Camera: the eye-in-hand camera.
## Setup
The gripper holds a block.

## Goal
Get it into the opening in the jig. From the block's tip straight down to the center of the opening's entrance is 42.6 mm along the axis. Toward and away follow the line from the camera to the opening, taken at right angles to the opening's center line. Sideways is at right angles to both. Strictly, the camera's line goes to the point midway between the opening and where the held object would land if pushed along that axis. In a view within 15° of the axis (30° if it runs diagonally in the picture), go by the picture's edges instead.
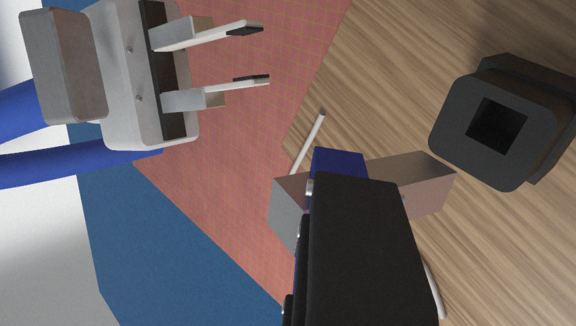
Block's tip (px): (431, 179)
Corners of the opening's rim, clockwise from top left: (483, 96), (528, 116), (505, 155), (464, 134)
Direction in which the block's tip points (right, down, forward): [0.85, -0.14, 0.50]
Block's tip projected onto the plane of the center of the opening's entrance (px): (469, 157)
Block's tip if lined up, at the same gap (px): (457, 145)
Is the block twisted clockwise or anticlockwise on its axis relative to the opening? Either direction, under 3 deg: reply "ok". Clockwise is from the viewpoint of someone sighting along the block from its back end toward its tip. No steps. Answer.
Anticlockwise
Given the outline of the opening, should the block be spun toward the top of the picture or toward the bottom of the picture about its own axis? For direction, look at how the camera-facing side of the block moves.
Down
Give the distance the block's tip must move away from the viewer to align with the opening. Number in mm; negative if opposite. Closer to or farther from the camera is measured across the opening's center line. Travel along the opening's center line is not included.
-20.5
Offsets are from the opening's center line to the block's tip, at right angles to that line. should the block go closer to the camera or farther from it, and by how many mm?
closer to the camera, 20.5 mm
